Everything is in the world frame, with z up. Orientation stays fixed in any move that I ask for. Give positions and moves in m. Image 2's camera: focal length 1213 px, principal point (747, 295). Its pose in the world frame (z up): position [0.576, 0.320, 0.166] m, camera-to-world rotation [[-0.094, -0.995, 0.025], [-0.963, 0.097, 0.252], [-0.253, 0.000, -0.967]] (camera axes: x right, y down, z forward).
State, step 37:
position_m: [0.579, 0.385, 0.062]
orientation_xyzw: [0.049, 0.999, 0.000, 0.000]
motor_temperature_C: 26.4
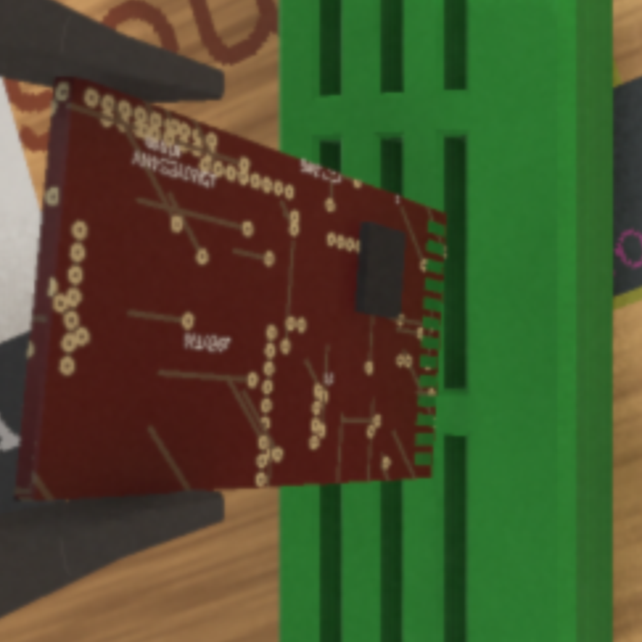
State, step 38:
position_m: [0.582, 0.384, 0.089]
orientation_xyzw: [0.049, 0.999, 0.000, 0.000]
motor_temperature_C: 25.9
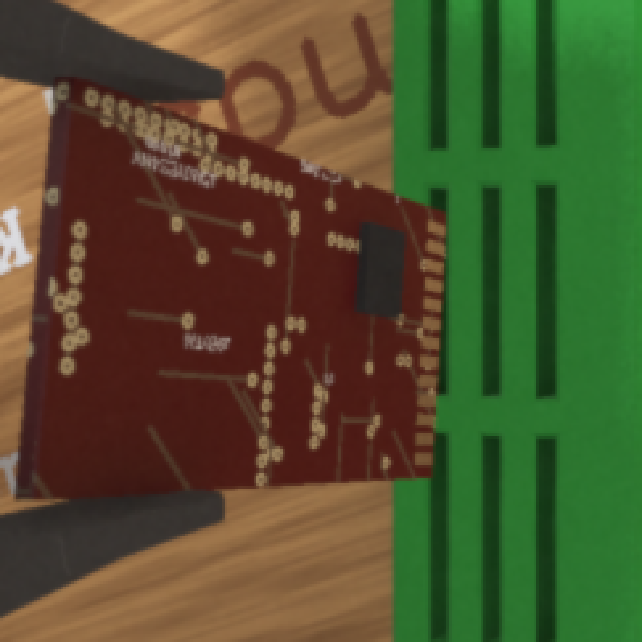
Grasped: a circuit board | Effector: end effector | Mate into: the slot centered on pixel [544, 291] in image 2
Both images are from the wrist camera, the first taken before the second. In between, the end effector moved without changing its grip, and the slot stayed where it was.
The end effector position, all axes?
[0.582, 0.384, 0.089]
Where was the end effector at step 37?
[0.579, 0.385, 0.062]
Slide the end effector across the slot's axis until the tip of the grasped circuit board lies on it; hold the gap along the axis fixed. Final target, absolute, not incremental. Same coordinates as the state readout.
[0.588, 0.387, 0.089]
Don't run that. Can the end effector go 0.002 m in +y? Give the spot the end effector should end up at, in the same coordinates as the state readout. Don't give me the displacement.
[0.582, 0.386, 0.089]
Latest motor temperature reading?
25.9 C
